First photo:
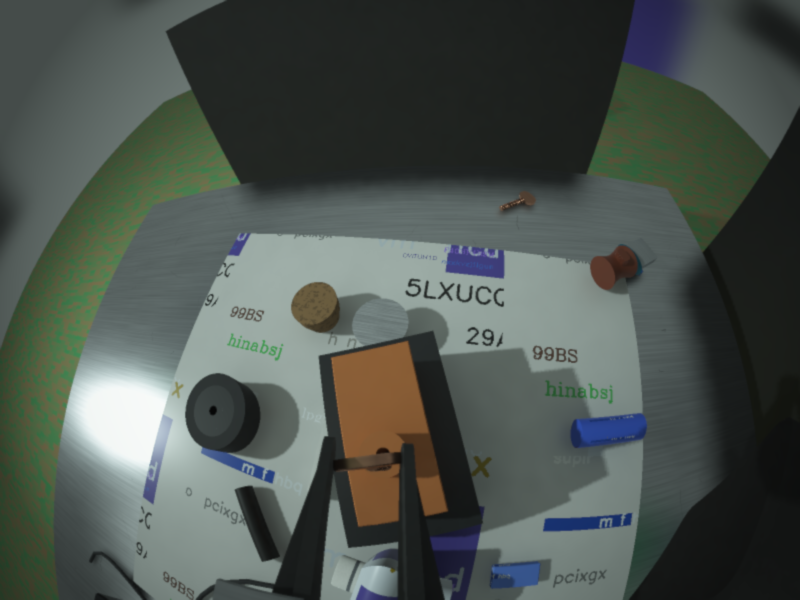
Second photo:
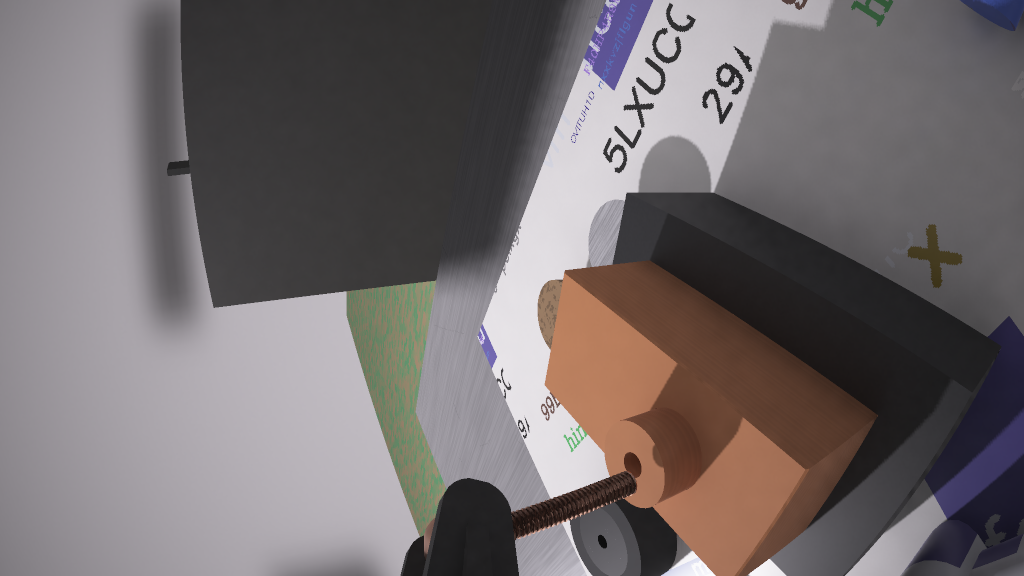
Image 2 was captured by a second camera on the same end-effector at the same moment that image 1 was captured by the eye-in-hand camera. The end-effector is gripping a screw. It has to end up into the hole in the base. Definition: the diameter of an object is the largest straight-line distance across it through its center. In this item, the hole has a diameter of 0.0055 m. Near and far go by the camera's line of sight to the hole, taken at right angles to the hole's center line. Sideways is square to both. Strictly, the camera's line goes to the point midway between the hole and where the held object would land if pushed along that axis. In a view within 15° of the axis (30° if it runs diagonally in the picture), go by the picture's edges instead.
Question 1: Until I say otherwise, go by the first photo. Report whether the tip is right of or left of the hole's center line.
right
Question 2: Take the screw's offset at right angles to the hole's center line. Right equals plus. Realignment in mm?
-1.7 mm
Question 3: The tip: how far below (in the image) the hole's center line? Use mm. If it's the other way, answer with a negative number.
3.9
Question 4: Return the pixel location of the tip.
[385, 464]
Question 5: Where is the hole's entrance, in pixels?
[382, 454]
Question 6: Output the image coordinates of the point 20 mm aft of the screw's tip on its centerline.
[376, 463]
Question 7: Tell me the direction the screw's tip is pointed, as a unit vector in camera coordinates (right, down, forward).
[0.09, 0.49, 0.87]
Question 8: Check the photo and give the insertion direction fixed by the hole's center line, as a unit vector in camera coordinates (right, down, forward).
[0.09, 0.49, 0.87]
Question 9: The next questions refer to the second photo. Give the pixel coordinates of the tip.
[629, 482]
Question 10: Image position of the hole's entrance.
[632, 465]
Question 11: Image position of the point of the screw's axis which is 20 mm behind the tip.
[538, 517]
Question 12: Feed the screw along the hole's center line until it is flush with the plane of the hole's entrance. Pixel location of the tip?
[646, 475]
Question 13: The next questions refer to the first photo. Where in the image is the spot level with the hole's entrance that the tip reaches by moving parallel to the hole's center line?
[387, 464]
